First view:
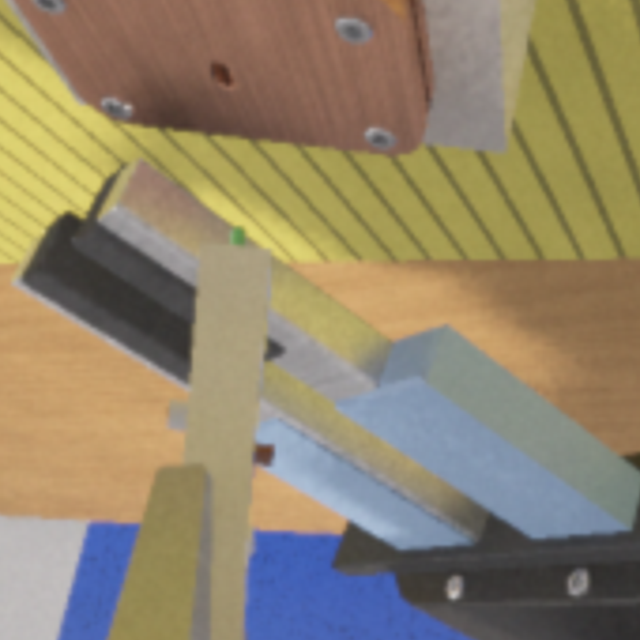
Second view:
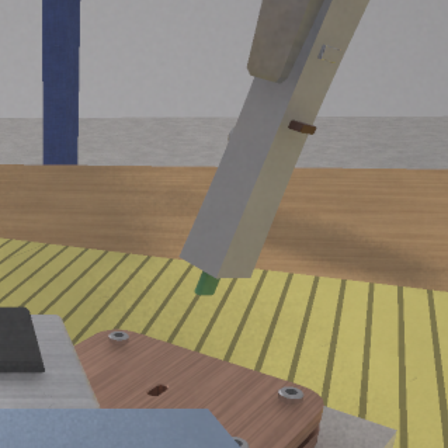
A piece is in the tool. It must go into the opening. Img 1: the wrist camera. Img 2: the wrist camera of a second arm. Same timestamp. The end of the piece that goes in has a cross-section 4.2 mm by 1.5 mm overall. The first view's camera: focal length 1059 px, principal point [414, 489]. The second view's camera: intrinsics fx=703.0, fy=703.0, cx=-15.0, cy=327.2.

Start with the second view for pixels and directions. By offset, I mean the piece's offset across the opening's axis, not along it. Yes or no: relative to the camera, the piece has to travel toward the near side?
No
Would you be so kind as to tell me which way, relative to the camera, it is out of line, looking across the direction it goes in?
Toward the camera
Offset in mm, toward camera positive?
3.5 mm
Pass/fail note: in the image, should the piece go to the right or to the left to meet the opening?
To the left
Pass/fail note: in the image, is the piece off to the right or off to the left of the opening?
Off to the right
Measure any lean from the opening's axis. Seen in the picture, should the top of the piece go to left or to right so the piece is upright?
left
